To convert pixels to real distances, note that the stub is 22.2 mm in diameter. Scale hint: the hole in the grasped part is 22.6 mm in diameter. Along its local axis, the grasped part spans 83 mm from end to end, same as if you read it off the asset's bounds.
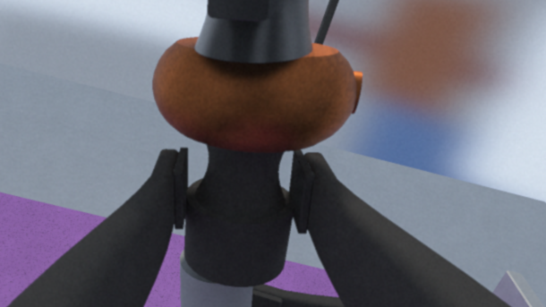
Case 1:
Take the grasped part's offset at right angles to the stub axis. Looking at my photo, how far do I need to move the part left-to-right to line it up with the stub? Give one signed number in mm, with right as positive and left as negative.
-4.9 mm
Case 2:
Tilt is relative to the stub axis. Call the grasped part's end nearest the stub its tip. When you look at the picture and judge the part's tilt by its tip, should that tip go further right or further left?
The tip should go further right.
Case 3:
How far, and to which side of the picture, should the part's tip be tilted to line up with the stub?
3° to the right
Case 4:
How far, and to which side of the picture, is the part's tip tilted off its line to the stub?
3° to the left
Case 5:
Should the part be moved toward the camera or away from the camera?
away from the camera
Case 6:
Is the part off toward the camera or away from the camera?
toward the camera
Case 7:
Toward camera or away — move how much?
0.9 mm away from the camera.
